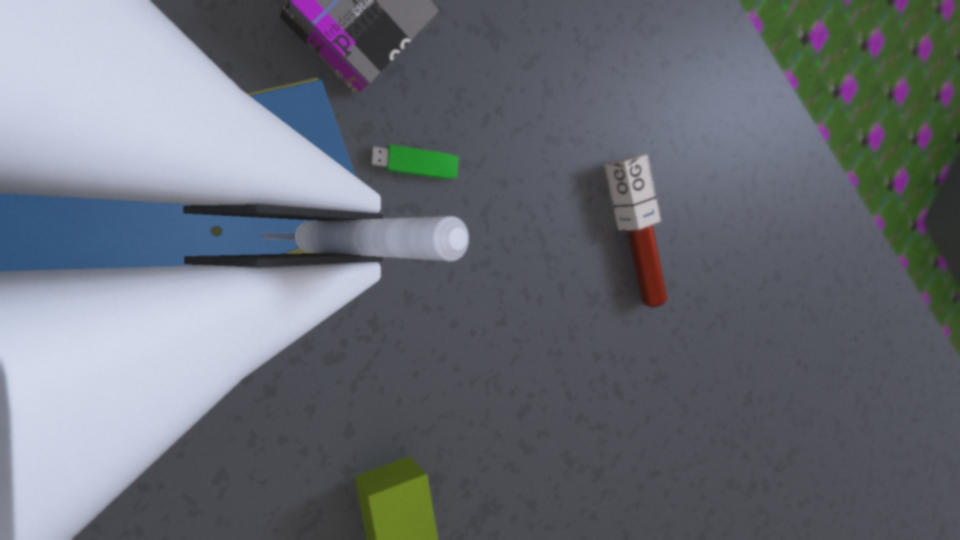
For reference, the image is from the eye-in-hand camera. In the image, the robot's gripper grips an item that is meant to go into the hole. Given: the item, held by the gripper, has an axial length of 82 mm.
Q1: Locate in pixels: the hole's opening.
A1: (216,231)

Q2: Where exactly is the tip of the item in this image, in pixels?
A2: (261,236)

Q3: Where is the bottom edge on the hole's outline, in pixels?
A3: (216,236)

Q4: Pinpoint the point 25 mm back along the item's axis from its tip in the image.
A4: (300,236)

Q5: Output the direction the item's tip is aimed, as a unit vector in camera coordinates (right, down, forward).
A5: [-0.65, -0.05, 0.76]

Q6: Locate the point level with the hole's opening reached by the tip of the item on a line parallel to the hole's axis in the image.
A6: (254,235)

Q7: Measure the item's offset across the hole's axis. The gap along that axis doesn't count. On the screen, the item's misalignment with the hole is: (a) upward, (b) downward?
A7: (b) downward

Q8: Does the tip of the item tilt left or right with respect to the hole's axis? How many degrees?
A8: 13.5 degrees left
